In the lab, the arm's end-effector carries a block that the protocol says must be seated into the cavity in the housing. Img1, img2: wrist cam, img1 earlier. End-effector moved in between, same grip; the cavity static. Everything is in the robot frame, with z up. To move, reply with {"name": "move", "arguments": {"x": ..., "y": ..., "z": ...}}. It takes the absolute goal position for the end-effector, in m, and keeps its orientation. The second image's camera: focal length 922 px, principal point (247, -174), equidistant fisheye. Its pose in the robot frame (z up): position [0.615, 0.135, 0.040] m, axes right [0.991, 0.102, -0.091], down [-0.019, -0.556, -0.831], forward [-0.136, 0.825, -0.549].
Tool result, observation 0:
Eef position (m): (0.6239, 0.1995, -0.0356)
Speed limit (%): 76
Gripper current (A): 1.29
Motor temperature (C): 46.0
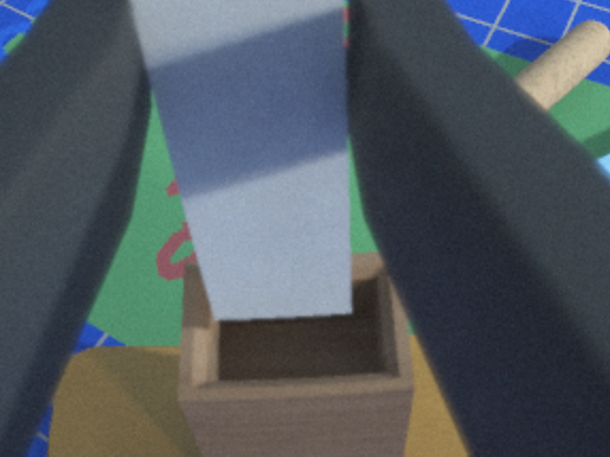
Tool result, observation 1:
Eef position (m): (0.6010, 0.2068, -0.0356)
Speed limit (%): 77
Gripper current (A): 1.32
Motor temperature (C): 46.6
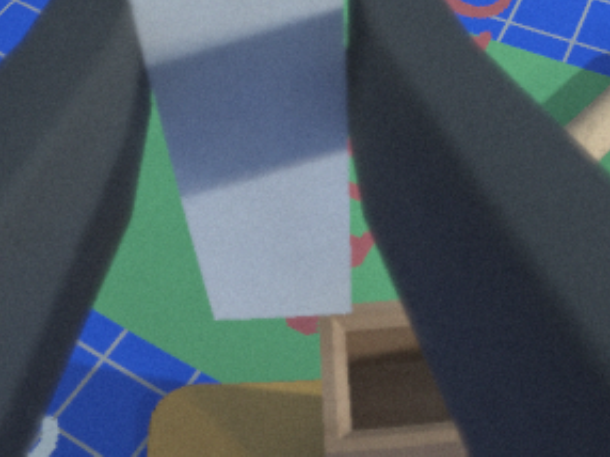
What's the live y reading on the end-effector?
0.2068
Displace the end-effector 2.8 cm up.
{"name": "move", "arguments": {"x": 0.6010, "y": 0.2068, "z": -0.0076}}
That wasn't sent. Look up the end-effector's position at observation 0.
(0.6239, 0.1995, -0.0356)
